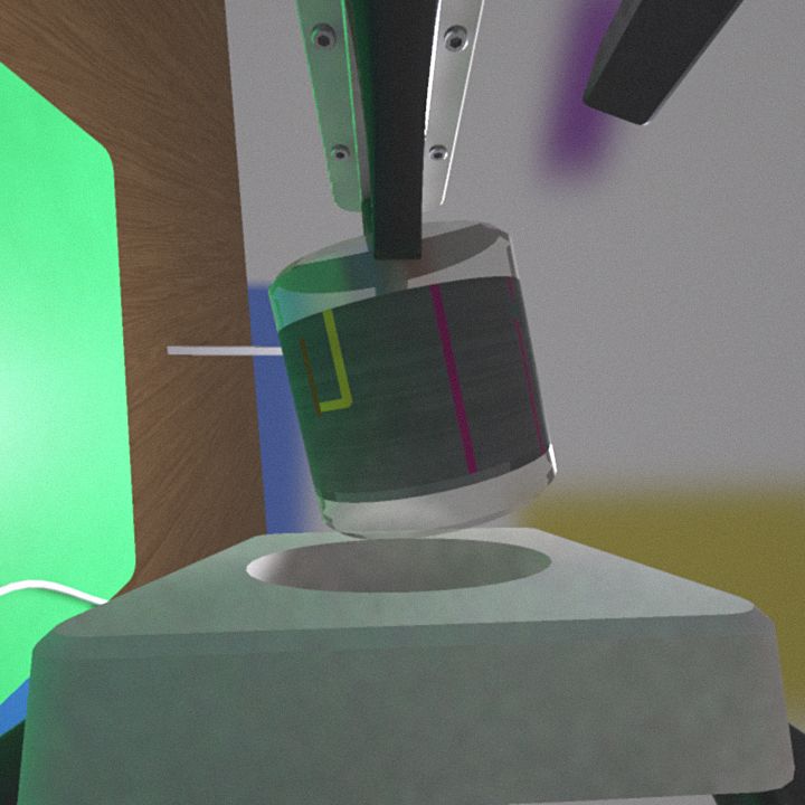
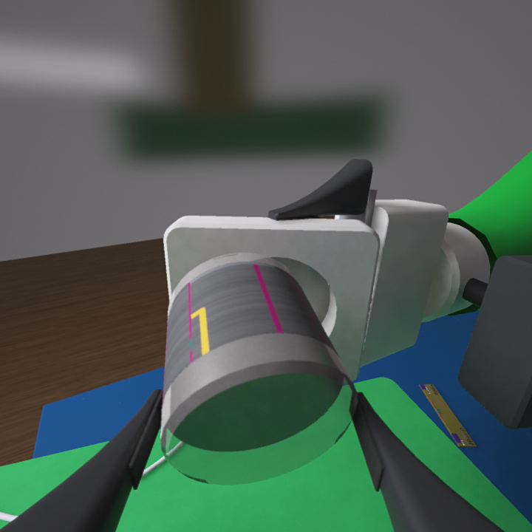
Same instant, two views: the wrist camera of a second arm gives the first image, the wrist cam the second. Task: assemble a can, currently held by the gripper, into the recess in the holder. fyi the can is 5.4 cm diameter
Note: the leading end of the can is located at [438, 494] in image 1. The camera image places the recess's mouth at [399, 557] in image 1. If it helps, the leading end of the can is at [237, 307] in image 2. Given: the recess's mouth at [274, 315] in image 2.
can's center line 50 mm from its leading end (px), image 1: [392, 281]

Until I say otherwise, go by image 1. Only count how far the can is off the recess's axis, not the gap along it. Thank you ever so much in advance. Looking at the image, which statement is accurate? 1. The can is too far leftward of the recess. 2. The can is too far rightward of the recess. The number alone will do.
2

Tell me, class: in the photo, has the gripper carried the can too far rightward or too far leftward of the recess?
It has carried it too far rightward.
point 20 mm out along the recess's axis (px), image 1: [397, 453]
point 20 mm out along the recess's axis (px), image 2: [276, 340]
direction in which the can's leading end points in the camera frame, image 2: [-0.23, -0.53, 0.82]
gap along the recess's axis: 11 mm

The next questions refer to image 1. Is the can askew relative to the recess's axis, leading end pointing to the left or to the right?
right

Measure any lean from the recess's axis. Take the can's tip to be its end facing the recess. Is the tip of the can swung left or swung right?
It's swung right.
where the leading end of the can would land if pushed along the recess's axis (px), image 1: [439, 544]
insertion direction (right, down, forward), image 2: [-0.01, -0.36, 0.93]

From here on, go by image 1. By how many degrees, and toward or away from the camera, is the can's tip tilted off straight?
14 degrees, away from the camera.

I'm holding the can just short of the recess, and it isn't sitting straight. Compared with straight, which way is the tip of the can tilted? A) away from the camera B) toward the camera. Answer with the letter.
A
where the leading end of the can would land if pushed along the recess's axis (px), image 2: [239, 295]

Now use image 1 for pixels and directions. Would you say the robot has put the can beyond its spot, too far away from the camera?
Yes

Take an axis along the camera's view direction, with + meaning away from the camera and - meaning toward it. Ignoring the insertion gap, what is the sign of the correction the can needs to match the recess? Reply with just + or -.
-
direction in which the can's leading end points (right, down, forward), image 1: [0.21, 0.97, 0.08]
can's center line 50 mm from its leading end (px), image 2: [263, 421]
